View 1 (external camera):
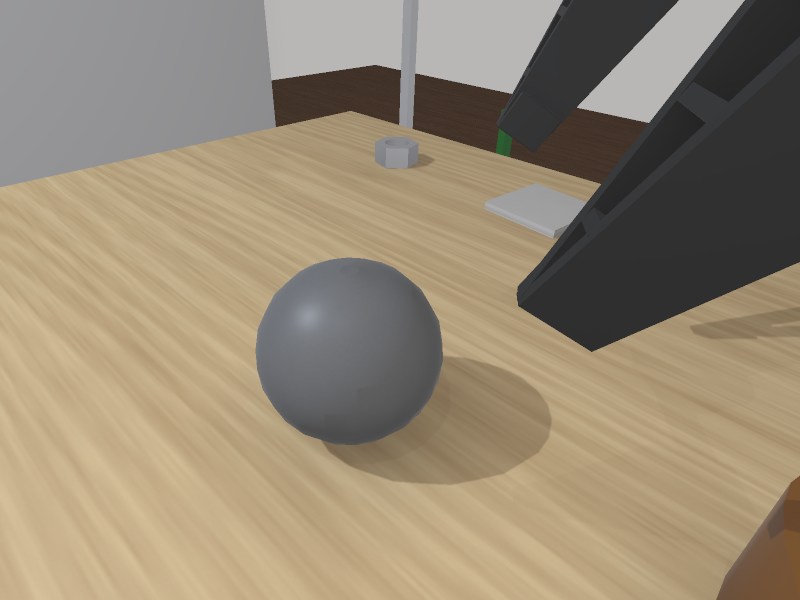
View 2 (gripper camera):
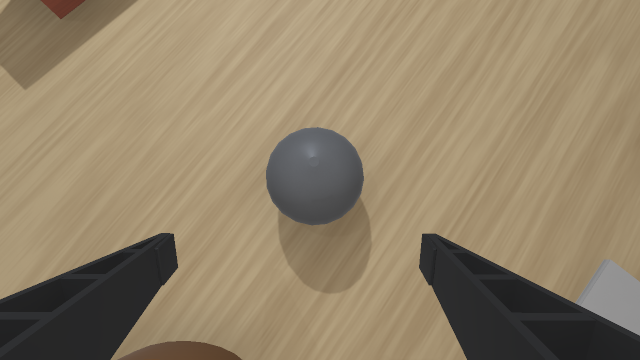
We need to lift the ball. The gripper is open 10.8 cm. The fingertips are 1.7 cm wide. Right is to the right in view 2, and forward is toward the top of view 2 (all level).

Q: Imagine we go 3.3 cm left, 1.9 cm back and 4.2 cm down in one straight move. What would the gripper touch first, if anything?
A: Nothing
